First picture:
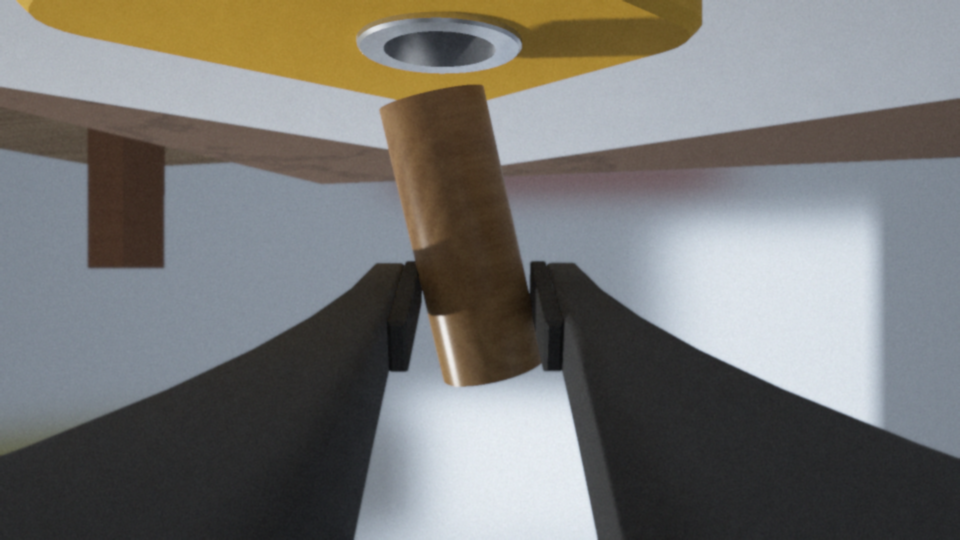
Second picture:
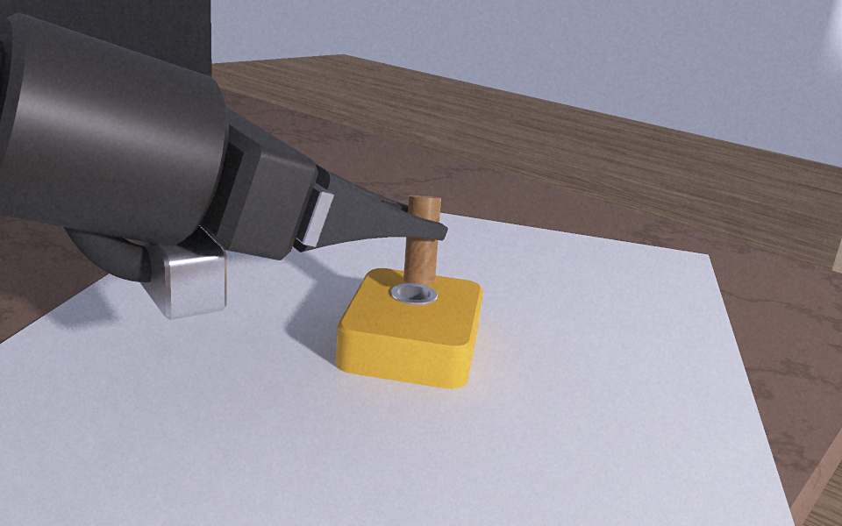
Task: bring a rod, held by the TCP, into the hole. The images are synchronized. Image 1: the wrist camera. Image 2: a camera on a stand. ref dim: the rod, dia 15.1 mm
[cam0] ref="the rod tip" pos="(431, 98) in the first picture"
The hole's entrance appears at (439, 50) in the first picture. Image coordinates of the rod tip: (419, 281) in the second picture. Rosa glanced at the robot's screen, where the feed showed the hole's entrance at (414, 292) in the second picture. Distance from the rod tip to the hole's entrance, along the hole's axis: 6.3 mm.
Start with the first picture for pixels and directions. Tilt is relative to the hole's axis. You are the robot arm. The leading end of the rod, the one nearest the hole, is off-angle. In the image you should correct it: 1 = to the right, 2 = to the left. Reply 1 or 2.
1
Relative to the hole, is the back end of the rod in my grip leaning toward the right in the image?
Yes
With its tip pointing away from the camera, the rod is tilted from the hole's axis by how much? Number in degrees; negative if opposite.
-6
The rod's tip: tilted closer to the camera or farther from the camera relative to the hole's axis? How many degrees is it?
closer, 6 deg
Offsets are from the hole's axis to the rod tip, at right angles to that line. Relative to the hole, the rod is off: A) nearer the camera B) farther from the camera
B
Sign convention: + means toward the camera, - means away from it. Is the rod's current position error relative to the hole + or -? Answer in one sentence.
The error is -.
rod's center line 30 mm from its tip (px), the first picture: (478, 304)
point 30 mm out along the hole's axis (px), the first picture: (439, 267)
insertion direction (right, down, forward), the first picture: [0.00, -1.00, 0.00]
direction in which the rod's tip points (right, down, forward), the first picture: [-0.22, -0.97, -0.12]
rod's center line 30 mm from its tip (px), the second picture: (423, 217)
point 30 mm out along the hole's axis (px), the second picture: (419, 233)
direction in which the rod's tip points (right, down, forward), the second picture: [-0.07, 0.99, 0.14]
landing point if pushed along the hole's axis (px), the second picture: (418, 293)
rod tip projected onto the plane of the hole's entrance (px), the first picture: (431, 53)
